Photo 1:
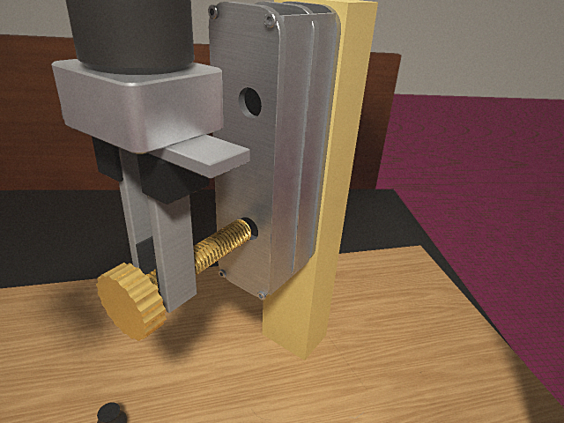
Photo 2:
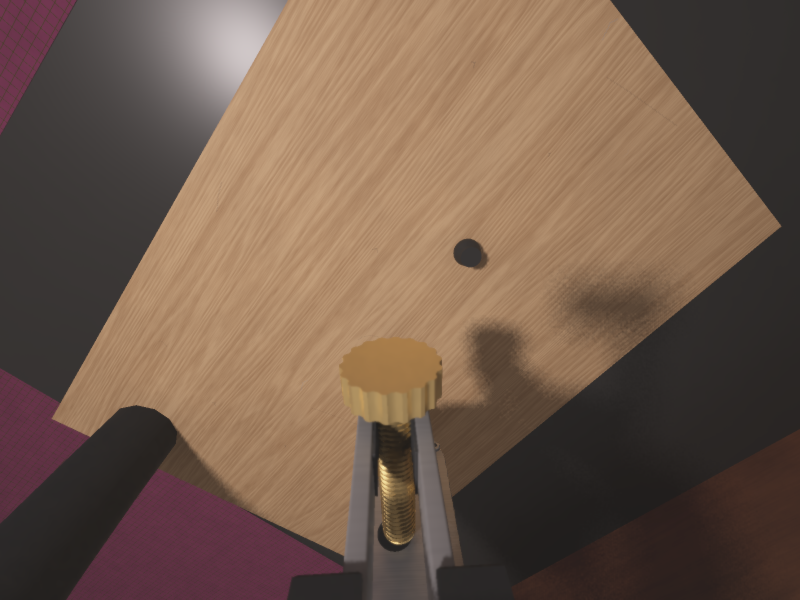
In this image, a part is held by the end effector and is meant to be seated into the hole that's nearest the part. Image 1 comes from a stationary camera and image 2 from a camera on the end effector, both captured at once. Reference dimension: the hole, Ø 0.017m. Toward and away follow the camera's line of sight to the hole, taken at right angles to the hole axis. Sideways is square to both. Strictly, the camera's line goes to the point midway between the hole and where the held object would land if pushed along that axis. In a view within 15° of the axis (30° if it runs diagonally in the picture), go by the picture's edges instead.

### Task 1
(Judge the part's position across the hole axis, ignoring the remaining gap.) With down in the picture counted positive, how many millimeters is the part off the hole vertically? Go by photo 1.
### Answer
-2 mm
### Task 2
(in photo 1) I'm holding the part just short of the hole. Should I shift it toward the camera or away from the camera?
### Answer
I should shift it toward the camera.
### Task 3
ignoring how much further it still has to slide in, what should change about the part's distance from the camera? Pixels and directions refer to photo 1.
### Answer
make it closer
